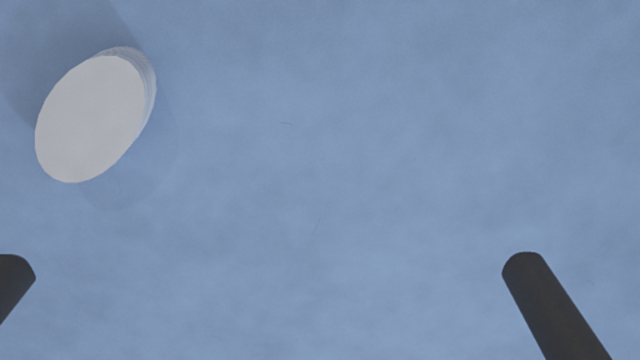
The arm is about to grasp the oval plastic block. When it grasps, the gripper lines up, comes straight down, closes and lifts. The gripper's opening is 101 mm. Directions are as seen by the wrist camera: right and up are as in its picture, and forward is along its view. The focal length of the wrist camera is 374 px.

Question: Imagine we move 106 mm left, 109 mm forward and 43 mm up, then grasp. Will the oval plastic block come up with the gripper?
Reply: Yes

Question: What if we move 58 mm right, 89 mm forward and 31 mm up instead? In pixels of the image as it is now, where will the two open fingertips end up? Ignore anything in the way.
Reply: (313, 151) and (534, 151)

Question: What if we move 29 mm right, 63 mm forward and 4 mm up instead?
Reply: (237, 217) and (497, 216)

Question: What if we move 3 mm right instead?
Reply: (50, 264) and (513, 262)

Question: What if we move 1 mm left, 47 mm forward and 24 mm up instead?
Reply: (137, 164) and (430, 164)
